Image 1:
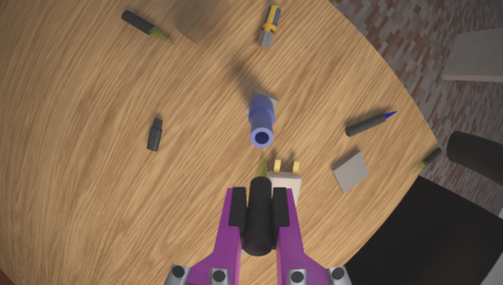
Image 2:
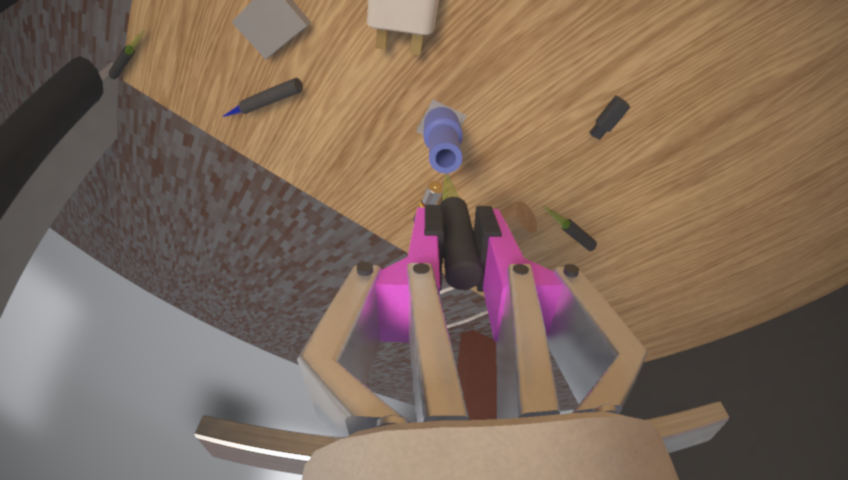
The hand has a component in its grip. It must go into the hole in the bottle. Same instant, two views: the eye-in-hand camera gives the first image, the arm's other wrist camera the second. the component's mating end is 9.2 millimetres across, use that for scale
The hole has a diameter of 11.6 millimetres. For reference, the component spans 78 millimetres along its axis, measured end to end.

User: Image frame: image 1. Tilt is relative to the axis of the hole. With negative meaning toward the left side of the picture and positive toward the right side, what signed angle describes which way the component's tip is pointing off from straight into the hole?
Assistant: +2°
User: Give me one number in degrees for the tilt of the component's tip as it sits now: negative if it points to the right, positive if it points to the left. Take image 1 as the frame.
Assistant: -2°
